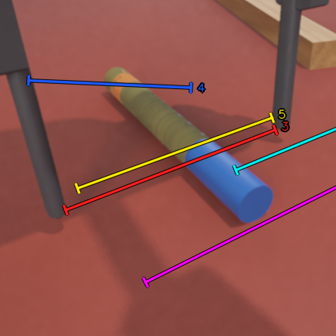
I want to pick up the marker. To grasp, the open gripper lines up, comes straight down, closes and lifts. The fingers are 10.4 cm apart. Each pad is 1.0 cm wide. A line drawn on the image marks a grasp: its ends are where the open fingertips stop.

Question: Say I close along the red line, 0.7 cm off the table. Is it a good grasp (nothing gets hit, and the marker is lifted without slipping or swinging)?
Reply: Yes.
